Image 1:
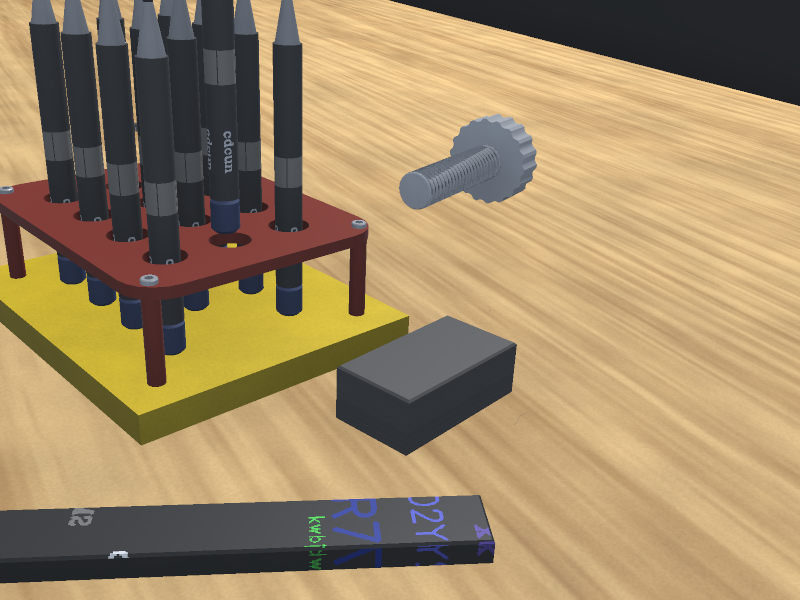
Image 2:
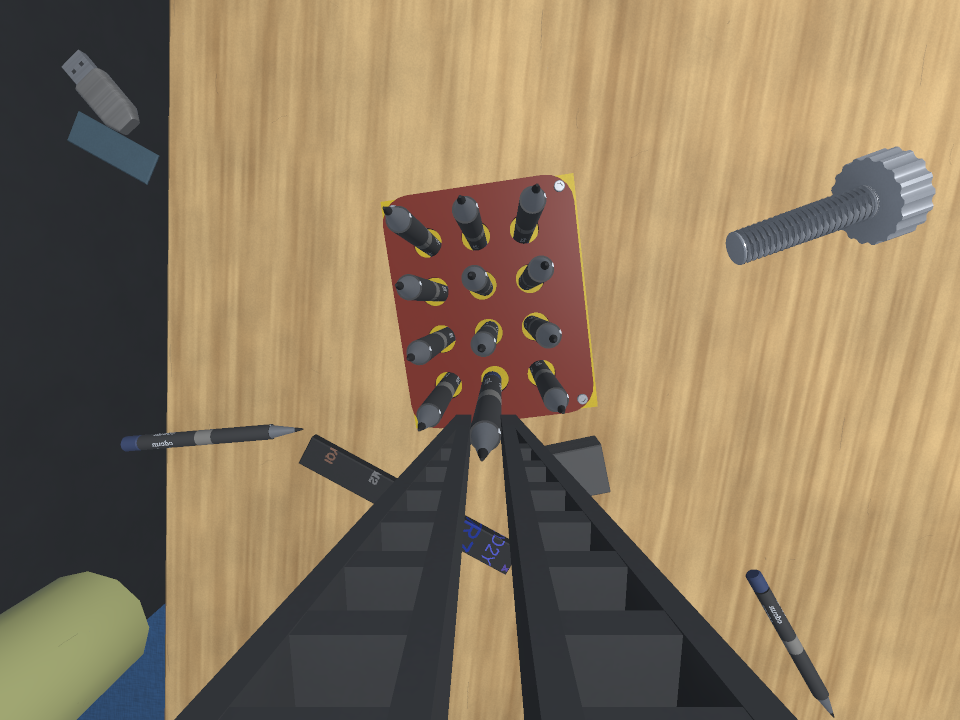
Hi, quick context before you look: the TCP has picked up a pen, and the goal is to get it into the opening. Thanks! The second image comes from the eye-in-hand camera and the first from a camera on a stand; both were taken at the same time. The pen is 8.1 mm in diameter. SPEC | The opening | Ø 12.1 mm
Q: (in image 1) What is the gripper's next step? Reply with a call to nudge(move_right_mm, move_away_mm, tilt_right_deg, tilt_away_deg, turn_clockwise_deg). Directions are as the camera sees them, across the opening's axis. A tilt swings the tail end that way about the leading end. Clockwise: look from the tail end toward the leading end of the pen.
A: nudge(1.1, 0.1, 0, 0, 0)
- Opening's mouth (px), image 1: [230, 239]
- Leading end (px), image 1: [225, 230]
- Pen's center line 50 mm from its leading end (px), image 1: [219, 47]
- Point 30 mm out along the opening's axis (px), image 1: [226, 135]
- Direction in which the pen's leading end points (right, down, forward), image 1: [-0.04, 0.91, 0.42]
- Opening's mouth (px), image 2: [494, 379]
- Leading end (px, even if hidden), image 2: [492, 380]
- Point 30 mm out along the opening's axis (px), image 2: [493, 393]
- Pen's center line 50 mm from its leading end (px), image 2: [488, 407]
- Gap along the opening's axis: 0.0029 m
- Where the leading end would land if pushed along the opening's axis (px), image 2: [492, 379]
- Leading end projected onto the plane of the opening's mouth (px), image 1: [226, 240]
